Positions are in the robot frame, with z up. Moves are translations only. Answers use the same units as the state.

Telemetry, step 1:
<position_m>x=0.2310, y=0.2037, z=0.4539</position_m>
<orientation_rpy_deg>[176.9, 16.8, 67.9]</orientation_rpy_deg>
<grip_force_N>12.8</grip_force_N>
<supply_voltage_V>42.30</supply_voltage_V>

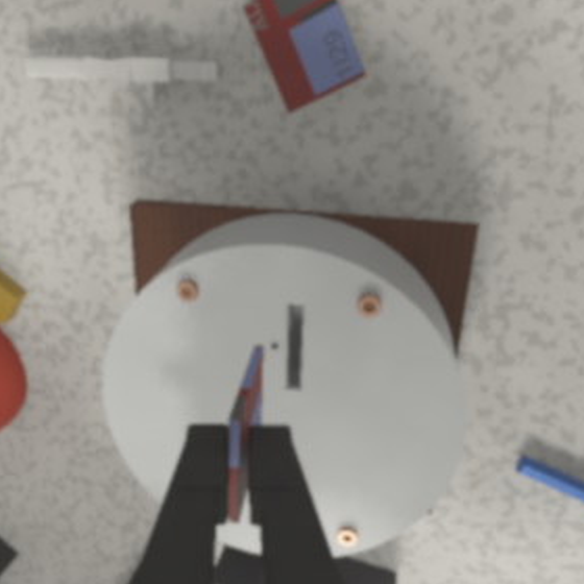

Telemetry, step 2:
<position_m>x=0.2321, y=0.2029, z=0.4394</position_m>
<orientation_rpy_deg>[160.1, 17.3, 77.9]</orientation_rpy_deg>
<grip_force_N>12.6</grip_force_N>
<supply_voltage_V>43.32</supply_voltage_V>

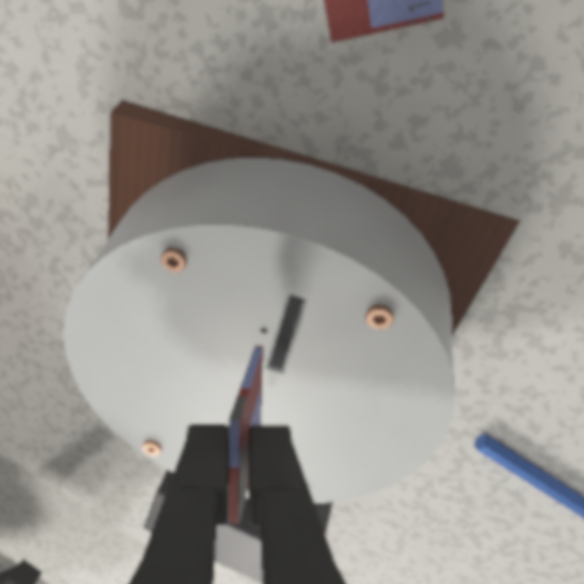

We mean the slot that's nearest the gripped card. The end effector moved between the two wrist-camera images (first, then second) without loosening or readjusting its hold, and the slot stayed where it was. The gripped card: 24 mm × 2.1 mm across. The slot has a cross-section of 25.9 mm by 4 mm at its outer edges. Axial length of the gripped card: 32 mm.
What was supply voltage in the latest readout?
43.32 V
